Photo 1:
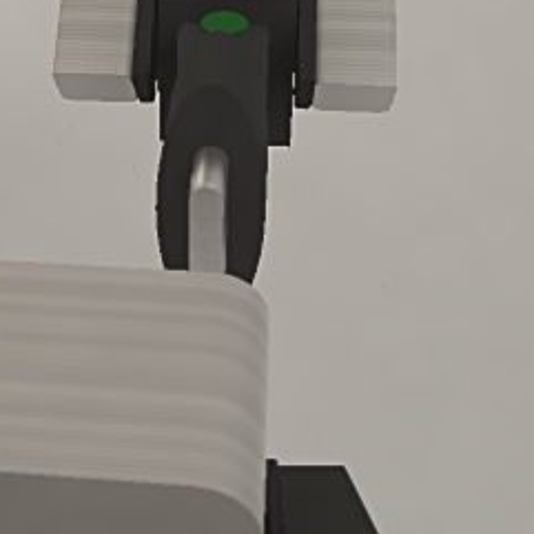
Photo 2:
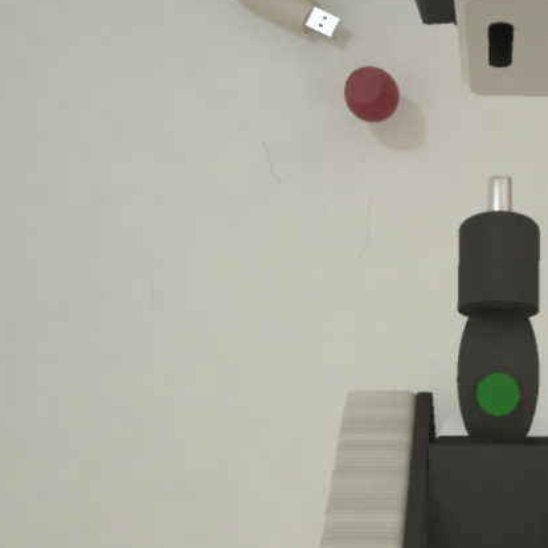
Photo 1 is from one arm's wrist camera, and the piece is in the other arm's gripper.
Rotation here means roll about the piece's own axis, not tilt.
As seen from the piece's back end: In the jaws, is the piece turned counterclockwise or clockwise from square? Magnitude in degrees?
0°

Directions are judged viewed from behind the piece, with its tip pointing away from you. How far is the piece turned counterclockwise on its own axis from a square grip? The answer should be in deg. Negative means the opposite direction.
0
